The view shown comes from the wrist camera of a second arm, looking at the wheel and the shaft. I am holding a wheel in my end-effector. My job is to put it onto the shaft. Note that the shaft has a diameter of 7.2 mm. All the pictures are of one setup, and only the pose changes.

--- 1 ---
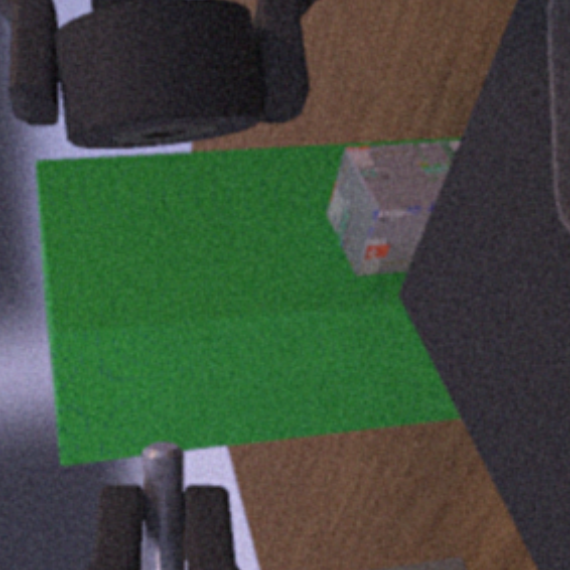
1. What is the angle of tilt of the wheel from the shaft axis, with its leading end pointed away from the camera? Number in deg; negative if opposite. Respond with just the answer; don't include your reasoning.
-2

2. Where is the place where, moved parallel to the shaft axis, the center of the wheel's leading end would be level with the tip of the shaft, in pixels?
(170, 443)

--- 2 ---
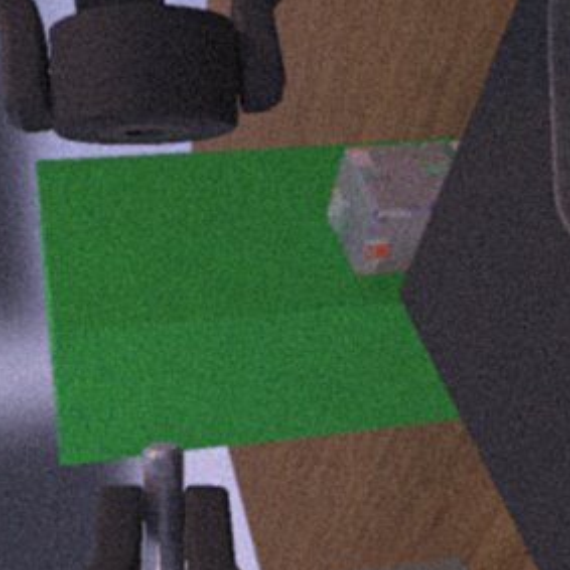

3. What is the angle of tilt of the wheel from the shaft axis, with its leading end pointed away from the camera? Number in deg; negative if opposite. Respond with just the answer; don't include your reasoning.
-3

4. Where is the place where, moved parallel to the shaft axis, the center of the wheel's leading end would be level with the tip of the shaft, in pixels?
(151, 431)

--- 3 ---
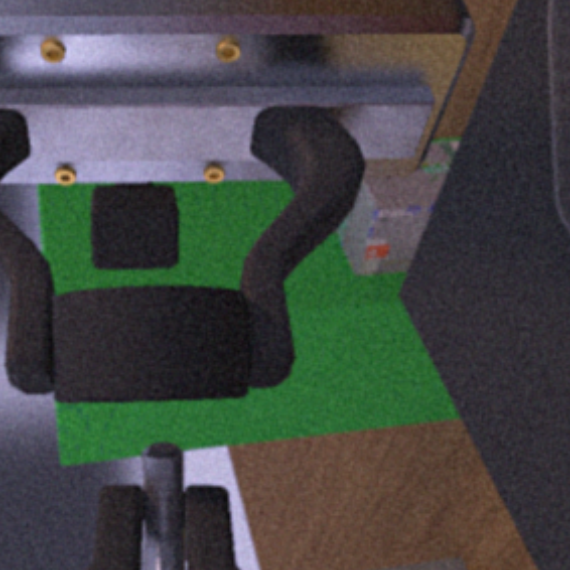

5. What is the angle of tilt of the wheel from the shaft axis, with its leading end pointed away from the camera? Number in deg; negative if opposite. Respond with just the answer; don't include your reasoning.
-12

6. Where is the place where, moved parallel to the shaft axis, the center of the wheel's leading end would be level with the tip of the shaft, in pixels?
(152, 448)
